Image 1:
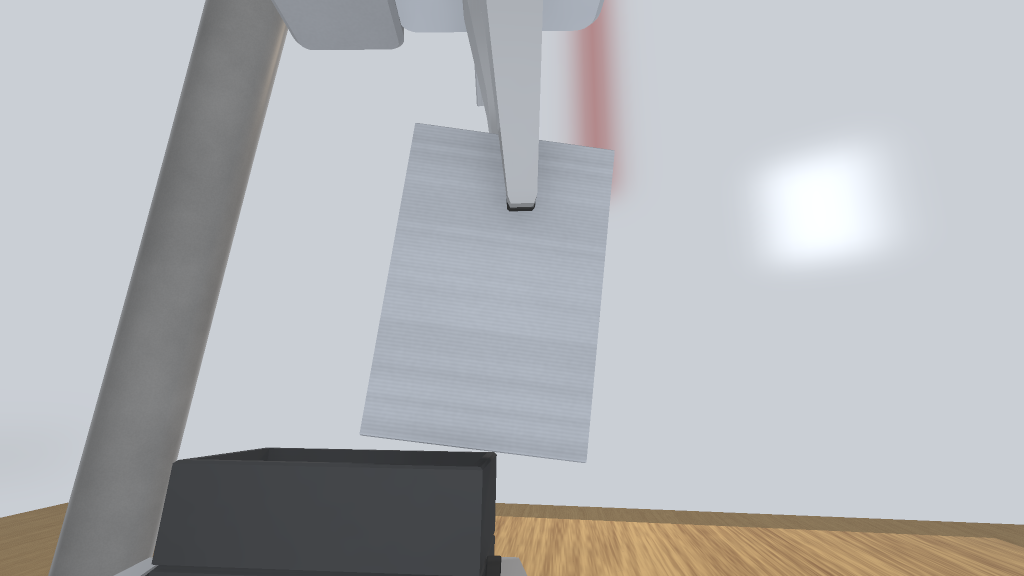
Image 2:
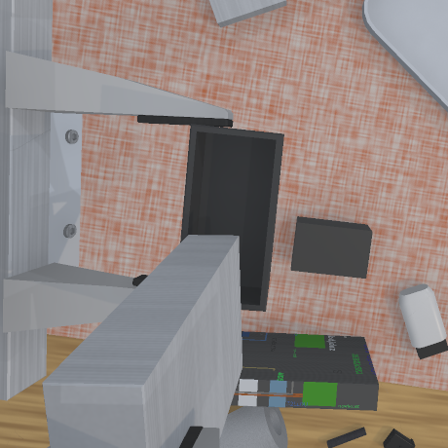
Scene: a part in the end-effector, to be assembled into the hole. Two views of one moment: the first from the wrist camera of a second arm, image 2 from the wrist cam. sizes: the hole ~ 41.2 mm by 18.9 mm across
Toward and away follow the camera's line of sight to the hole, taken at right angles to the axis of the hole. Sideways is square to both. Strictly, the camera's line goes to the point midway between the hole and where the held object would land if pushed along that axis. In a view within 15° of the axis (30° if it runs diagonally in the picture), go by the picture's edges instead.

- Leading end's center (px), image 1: (474, 442)
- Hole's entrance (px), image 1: (356, 455)
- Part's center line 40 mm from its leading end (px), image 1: (506, 209)
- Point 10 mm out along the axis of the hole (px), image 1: (363, 393)
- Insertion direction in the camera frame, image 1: [-0.01, 0.96, -0.27]
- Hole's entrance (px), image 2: (228, 220)
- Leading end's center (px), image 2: (216, 302)
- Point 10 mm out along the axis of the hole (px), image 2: (222, 229)
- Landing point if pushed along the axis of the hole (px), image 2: (218, 298)
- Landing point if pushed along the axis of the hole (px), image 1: (474, 458)

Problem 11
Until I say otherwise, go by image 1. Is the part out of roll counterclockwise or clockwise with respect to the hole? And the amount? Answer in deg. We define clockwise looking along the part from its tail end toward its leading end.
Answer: Counterclockwise, 6 degrees

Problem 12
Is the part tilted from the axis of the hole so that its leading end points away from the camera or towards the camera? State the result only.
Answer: Away

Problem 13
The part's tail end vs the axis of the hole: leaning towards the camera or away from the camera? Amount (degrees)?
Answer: Towards, 7 degrees

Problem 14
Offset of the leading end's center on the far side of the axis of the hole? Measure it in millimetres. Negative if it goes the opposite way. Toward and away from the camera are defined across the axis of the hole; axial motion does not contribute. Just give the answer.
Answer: -6

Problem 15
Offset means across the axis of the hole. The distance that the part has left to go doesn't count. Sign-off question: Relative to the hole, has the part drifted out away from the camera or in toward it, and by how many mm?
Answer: In toward the camera, 6 mm

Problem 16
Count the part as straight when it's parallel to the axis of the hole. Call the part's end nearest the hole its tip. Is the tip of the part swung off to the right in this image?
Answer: No.

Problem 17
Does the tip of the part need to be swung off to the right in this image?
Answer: Yes.
